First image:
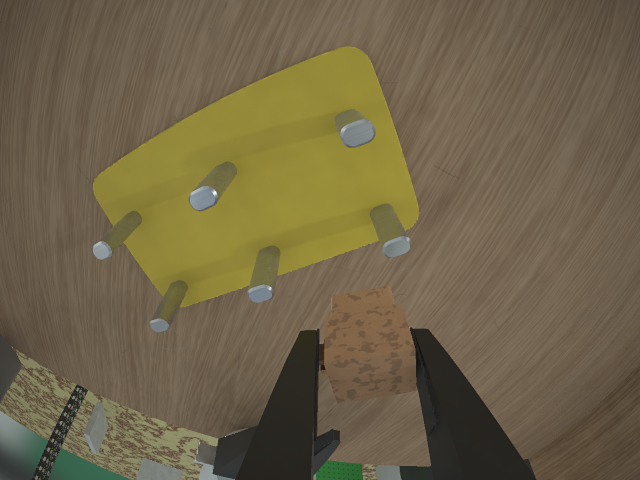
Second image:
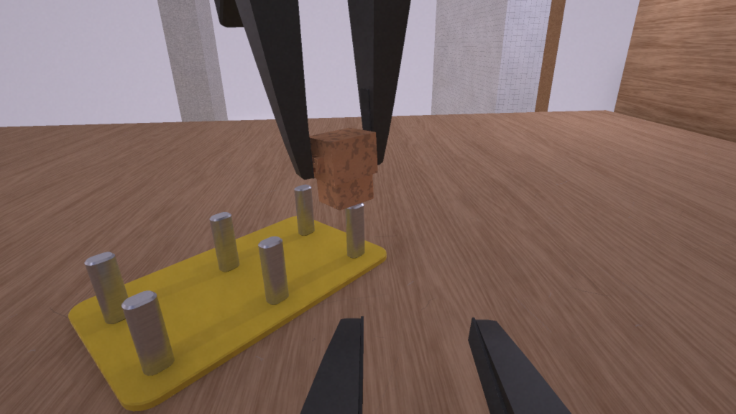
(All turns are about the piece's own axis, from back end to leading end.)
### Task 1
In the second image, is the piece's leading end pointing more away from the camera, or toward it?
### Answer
Away
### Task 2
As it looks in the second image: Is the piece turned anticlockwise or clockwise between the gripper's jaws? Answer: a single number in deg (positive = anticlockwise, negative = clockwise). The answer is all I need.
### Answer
12
